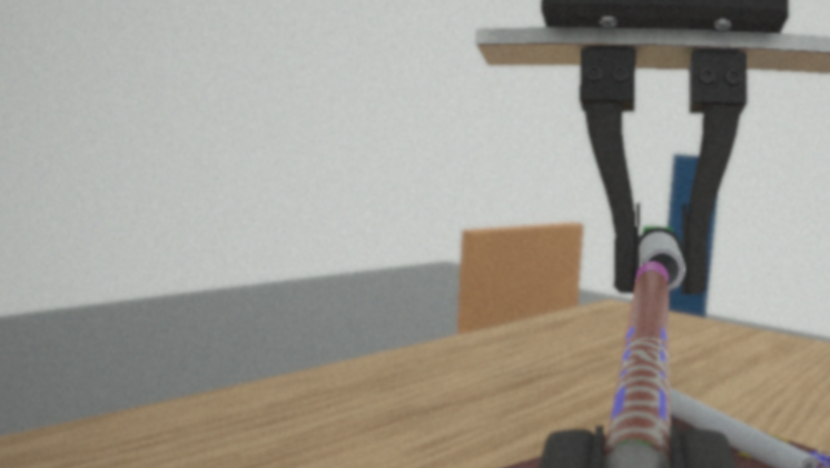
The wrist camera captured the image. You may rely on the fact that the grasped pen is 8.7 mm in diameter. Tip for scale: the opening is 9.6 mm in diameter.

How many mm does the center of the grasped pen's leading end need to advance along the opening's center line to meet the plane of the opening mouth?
Hard to tell from nearly end-on: probably 0 to 12 mm. A side view would help.

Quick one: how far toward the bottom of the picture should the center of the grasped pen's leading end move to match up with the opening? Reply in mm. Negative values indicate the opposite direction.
-2

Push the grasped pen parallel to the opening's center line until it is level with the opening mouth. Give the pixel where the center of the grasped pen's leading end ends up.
(652, 275)

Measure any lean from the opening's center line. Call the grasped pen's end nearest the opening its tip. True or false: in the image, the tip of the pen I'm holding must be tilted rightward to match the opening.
False

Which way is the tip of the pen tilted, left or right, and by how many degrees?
Right, 2 degrees

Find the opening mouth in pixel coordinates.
(662, 269)

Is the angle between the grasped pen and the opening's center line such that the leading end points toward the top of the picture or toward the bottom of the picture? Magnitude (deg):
1° up

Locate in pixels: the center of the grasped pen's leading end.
(652, 276)

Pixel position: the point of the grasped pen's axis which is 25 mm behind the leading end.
(650, 297)

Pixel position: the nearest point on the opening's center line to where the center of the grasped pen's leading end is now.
(662, 271)

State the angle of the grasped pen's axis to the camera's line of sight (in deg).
12

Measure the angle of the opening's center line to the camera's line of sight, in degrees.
10

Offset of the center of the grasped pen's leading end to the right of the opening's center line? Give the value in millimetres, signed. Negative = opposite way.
-3

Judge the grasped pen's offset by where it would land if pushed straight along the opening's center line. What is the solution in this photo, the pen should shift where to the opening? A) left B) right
B
